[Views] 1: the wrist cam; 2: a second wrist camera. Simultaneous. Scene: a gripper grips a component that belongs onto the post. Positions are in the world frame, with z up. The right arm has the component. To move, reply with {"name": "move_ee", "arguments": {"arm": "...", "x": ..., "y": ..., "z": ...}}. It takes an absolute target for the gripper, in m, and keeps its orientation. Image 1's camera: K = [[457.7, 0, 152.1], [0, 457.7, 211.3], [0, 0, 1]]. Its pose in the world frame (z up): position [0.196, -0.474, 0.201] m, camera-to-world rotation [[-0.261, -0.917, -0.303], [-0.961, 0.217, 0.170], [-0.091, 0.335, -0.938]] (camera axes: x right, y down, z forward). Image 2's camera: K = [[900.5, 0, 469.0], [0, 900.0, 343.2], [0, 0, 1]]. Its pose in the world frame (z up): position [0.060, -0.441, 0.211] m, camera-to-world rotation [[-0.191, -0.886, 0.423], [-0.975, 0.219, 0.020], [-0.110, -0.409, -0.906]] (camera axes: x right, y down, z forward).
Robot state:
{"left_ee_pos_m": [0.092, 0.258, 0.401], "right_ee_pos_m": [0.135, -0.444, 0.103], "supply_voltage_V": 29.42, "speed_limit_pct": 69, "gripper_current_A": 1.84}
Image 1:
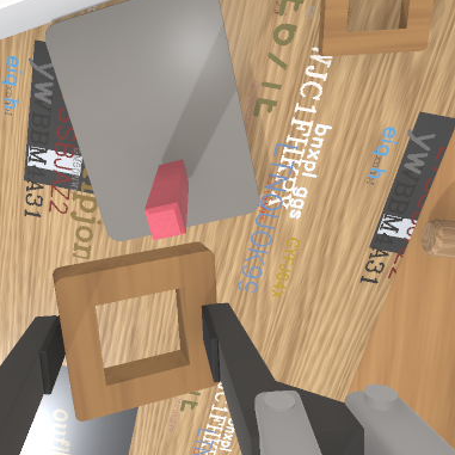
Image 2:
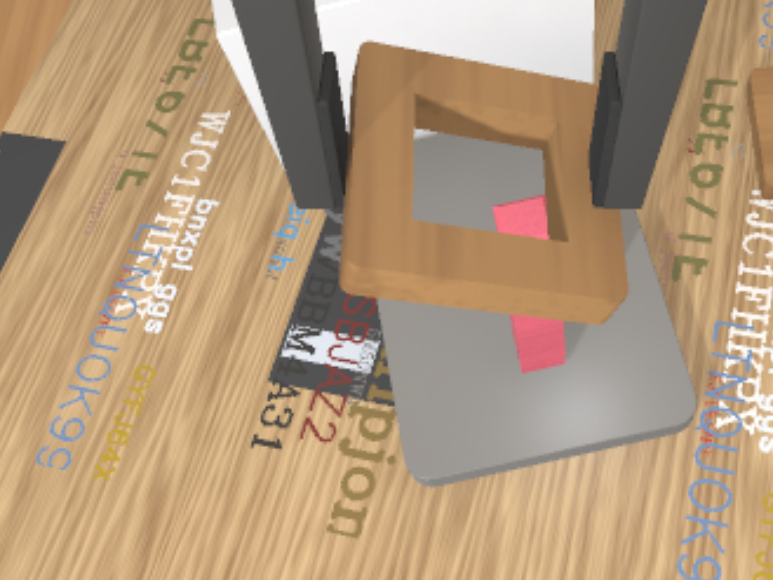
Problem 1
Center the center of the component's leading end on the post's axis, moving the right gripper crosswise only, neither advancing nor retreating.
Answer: {"name": "move_ee", "arguments": {"arm": "right", "x": 0.149, "y": -0.453, "z": 0.103}}
